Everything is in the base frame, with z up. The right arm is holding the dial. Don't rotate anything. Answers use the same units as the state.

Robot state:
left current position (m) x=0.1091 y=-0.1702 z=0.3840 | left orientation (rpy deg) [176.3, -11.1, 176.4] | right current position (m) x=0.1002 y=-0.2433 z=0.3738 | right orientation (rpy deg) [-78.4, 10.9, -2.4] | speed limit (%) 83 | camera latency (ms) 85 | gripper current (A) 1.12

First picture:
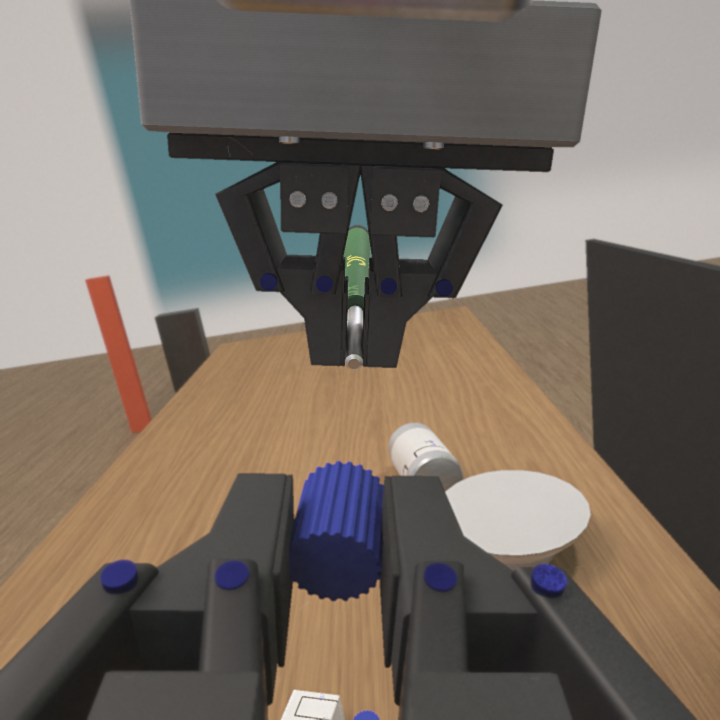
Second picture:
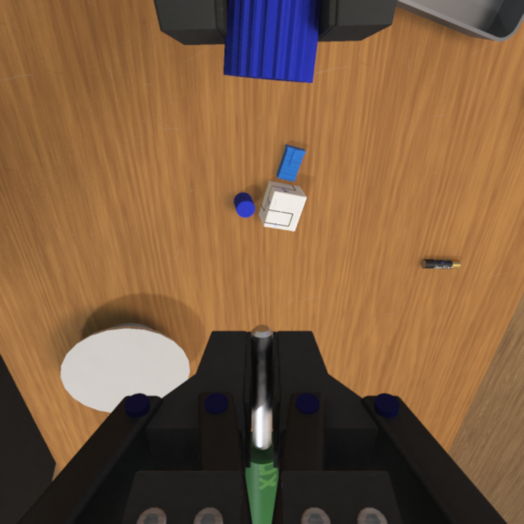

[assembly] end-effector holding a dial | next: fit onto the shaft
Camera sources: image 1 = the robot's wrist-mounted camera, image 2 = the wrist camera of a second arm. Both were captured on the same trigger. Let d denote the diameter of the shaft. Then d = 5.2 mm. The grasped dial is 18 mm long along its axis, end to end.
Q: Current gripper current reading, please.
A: 1.12 A
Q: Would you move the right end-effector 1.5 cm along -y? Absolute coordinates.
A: x=0.1002 y=-0.2583 z=0.3738
